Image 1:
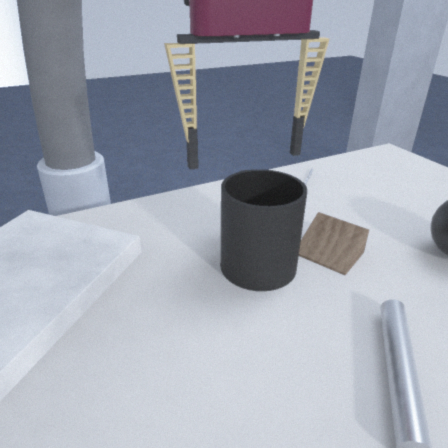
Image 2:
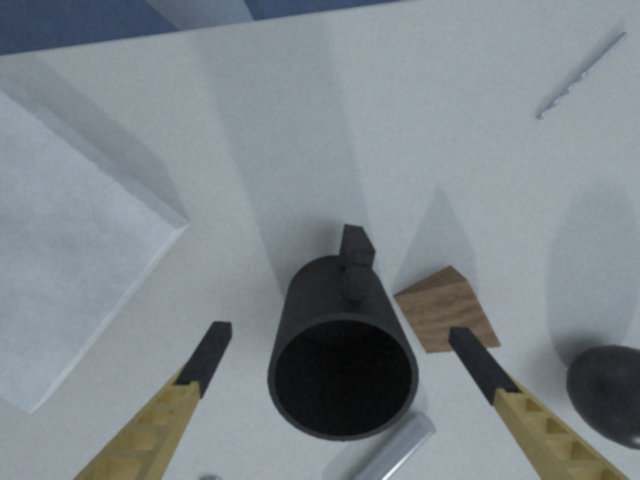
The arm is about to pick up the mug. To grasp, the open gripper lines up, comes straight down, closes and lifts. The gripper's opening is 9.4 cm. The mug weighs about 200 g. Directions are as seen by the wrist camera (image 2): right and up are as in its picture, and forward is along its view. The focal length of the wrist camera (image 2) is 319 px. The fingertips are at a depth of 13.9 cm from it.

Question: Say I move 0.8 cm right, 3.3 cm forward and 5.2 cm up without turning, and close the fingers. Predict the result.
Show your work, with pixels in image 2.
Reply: Open fingertips: (264, 215) and (439, 219)
Their height above the table: 5.3 cm
Way in: clear.
Between the pads: nothing. They close 0.8 cm to the side of it.
Answer: The fingers miss it, and close on air.

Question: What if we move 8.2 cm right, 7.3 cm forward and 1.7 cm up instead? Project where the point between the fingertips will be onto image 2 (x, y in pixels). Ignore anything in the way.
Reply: (457, 275)

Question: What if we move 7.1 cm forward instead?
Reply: (333, 300)
